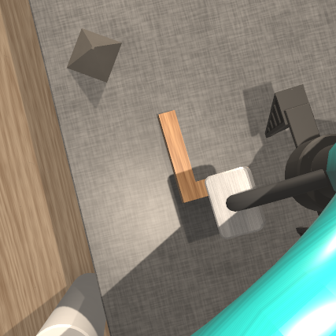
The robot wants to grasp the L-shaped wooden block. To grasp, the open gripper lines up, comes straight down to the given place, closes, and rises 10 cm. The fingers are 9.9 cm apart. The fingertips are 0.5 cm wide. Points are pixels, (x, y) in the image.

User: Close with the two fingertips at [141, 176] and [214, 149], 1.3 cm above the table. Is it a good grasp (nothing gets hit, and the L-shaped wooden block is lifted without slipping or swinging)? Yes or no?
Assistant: Yes
